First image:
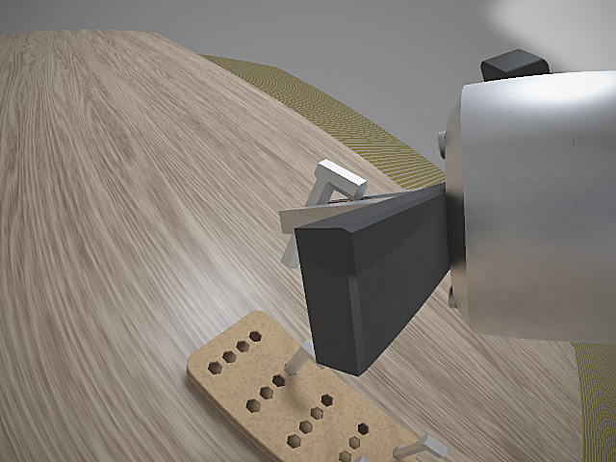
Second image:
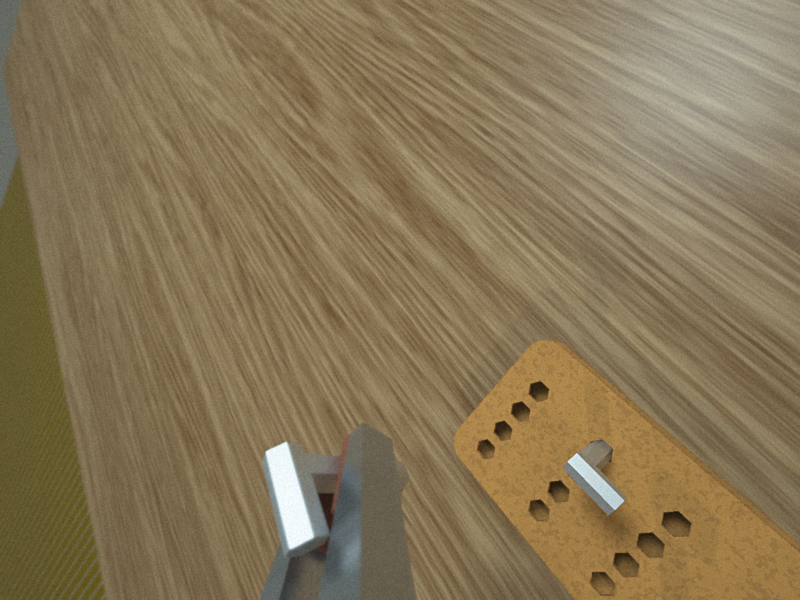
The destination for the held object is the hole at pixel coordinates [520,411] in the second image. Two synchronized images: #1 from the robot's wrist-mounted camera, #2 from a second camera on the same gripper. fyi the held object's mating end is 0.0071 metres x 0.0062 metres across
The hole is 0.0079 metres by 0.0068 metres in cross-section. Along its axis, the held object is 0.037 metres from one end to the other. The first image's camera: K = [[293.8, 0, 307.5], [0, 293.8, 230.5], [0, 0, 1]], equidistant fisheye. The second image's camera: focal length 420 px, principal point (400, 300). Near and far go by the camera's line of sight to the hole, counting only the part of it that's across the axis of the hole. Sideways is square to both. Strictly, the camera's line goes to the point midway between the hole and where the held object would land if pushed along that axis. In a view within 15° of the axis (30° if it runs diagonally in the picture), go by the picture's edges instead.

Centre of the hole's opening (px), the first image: (242, 346)
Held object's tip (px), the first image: (289, 263)
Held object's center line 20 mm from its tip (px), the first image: (312, 212)
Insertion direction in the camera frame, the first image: [-0.39, 0.73, 0.56]
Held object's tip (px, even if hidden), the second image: (397, 476)
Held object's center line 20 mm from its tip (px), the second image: (340, 474)
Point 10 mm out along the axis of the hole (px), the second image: (509, 415)
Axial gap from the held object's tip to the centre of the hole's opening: 73.7 mm
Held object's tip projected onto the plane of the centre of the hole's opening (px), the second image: (517, 427)
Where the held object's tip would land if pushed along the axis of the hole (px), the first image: (240, 355)
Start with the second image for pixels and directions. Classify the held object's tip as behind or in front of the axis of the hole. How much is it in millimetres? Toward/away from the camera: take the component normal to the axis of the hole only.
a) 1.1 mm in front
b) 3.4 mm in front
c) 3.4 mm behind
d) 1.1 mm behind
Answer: c
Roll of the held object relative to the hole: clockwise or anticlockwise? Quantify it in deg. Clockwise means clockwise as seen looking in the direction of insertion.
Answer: Clockwise, 8.3 deg
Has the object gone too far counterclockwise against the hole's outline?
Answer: No
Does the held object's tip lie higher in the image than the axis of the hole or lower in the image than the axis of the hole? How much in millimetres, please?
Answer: Lower, 4.8 mm
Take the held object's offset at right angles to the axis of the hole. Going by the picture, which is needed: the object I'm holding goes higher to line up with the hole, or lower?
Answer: higher
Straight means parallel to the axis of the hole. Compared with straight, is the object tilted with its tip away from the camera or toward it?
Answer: It's tilted with its tip away from the camera.
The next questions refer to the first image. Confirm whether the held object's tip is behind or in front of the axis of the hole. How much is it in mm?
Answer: In front, 5.8 mm
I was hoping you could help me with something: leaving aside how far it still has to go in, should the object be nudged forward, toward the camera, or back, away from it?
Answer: back
